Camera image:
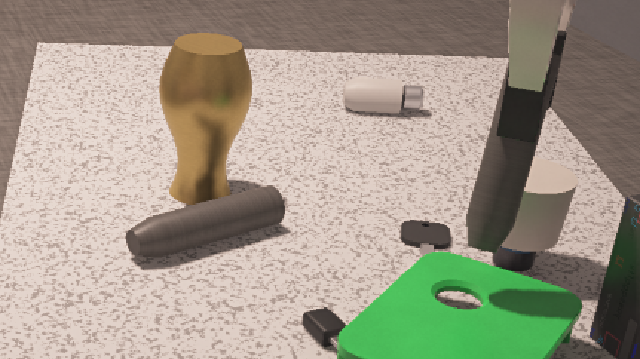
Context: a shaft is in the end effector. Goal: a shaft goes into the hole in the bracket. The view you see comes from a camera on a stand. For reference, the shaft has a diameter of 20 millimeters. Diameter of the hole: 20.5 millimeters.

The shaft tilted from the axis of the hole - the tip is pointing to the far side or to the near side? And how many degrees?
22 degrees to the near side
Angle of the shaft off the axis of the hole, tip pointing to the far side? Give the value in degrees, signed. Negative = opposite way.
-22
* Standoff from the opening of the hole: 20 mm
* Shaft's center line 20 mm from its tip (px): [494, 202]
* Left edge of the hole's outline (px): [435, 289]
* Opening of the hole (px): [459, 294]
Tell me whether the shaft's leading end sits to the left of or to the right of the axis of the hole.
Right
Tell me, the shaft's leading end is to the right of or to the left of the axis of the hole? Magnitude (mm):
5 mm right
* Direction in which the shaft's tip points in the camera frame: [-0.22, 0.96, 0.19]
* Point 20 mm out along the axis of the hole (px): [467, 252]
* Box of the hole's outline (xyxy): [435, 282, 483, 306]
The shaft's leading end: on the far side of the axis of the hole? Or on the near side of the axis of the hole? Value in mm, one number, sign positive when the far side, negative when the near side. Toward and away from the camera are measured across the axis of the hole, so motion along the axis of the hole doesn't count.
5
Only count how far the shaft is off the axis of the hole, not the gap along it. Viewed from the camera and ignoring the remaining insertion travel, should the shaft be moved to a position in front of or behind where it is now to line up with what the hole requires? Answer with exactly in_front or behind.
in_front
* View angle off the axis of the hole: 61 degrees
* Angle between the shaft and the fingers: 26 degrees
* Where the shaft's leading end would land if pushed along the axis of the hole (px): [473, 291]
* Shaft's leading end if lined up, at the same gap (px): [467, 252]
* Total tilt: 22 degrees
